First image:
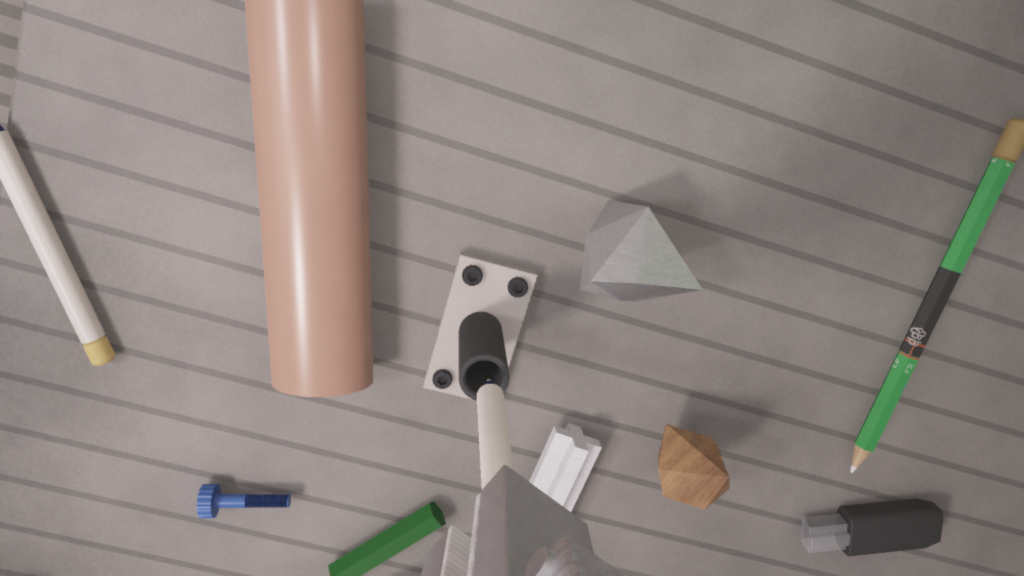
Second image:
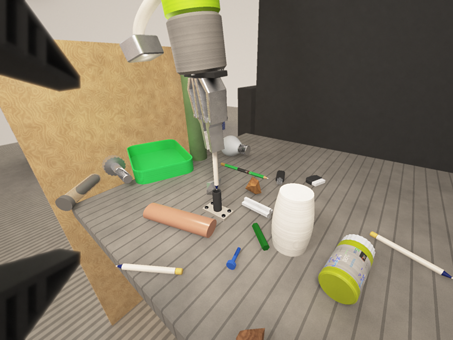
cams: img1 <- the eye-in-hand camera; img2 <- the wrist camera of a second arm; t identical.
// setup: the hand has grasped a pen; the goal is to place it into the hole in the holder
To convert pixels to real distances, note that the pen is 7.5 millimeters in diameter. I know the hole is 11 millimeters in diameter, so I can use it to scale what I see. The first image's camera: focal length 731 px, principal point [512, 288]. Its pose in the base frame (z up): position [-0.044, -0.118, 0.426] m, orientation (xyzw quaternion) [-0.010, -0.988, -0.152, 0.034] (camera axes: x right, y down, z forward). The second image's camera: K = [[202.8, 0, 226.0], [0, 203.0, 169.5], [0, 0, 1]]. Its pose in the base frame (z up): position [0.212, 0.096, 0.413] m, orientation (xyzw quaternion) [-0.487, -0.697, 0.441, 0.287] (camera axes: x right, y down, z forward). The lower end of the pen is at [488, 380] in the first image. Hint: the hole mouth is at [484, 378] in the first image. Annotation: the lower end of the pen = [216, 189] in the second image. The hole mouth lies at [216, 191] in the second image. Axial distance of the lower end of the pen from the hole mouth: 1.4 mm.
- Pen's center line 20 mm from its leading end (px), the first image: [491, 412]
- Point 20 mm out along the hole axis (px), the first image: [486, 409]
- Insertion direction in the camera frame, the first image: [-0.07, -0.30, 0.95]
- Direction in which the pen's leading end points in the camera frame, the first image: [-0.07, -0.30, 0.95]
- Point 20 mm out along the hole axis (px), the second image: [215, 180]
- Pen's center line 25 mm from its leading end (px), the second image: [216, 176]
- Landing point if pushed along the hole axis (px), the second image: [216, 190]
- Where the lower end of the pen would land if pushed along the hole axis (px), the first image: [488, 378]
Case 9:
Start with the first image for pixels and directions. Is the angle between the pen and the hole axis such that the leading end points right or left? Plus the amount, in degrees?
0 degrees
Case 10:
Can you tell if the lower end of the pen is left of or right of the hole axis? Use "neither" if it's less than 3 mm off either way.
neither
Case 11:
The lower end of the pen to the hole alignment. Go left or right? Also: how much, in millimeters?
1.3 mm left
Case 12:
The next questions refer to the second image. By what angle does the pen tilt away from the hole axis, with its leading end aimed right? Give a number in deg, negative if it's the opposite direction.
0
